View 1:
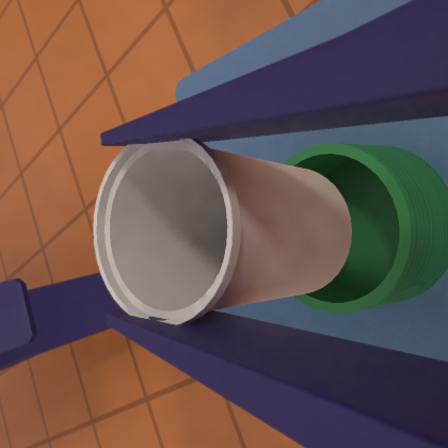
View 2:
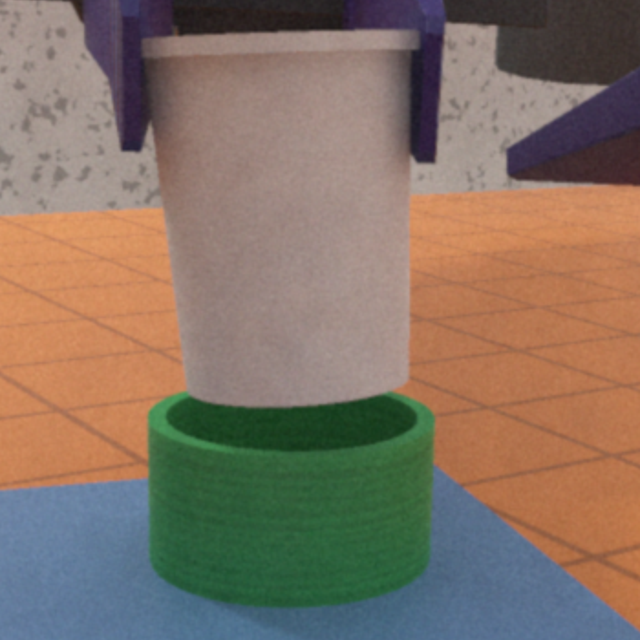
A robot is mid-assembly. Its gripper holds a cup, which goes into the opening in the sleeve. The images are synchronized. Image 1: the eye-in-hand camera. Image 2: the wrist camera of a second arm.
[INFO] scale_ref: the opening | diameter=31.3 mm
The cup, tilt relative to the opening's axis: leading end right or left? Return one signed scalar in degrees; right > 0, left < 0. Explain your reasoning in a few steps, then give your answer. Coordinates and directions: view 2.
Leading end at [298, 382]
30 mm back along its center line: [283, 130]
If it were straight, that would be at [301, 131]
The difference has a component of 18.4 px left
At about 8.67 px/mm, that's 18.4 / 8.67 = 2.1 mm
Its rear end leans asin(2.1 / 30) = 4° that way, so its leading end points right
Answer: 4
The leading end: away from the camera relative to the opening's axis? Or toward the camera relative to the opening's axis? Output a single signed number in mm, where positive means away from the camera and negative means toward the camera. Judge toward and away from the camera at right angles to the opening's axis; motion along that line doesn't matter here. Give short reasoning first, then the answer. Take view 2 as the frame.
View 2: leading end at [298, 382], opening at [292, 414]
View 1: leading end at [292, 230], opening at [327, 228]
Let g be the gap along the axis, d the offset away from view 2's camera, and s the offset to the right in view 2
s ≈ 0.7 mm
In view 2 it looks 3.9 mm out along the axis: 0.96 g + 0.27 d = 3.9
In view 1 it looks 6.9 mm out along the axis: 0.56 g - 0.81 d + 0.14 s = 6.9
Solving: g = 5.4 mm, d = -4.7 mm
Answer: -4.7
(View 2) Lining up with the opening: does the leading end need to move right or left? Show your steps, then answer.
Leading end at [298, 382], opening at [292, 414]
Gap along the axis ≈ 5.4 mm
Pushed straight in, it lands at [298, 424]
Its miss has a component of 5.4 px right
Scale that way ≈ 8.14 px/mm
Offset = 5.4 / 8.14 = 0.7 mm
Answer: Left
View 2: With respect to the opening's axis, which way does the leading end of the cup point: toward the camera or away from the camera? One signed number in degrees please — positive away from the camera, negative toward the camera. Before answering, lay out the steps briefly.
If it were straight, the cup would be seen about 75° from end-on
It's seen about 78° from end-on
Its rear end leans 78 - 75 = 3° away from the camera, so its leading end points toward the camera
Answer: -3
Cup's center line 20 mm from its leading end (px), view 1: [231, 229]
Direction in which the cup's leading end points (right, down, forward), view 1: [0.78, 0.05, 0.62]
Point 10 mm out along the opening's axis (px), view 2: [293, 336]
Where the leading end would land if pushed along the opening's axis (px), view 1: [308, 229]
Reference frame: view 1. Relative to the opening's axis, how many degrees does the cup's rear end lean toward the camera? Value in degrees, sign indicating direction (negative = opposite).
4
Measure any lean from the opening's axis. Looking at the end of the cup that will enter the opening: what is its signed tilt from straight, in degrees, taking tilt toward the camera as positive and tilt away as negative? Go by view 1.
-4°
